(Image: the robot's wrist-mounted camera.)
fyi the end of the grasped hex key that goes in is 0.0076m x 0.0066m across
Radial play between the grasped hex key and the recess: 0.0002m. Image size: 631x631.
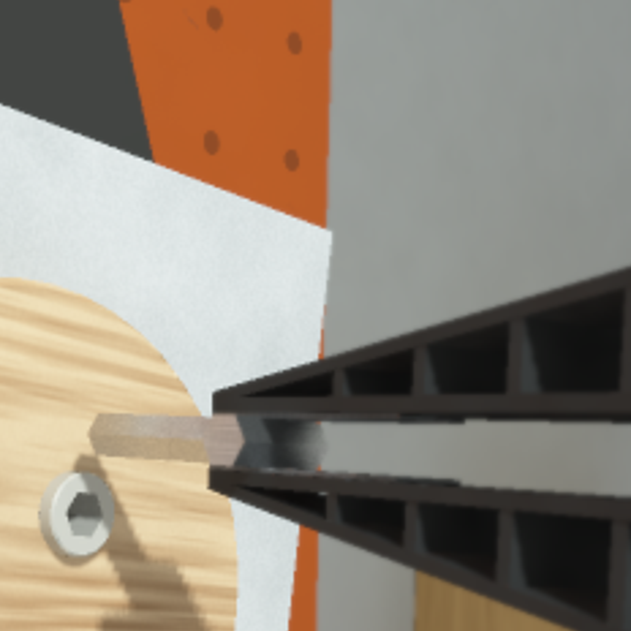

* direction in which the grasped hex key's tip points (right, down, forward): [-0.71, -0.04, 0.71]
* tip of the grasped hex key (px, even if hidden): [103, 434]
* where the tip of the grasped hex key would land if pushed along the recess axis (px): [79, 433]
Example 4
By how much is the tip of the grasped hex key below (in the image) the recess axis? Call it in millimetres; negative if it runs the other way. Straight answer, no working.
-13
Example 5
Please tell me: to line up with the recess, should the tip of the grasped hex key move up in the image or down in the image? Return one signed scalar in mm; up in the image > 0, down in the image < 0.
-13
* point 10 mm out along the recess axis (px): [127, 519]
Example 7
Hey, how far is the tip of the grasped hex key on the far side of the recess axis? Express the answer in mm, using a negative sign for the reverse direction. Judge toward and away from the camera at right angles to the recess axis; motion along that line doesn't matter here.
-2
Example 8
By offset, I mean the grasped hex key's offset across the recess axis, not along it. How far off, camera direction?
2 mm too close to the camera.
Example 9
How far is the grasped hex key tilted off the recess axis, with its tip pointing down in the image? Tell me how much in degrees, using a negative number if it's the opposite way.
0
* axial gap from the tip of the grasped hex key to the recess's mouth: 6 mm
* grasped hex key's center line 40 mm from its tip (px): [301, 445]
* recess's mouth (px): [84, 514]
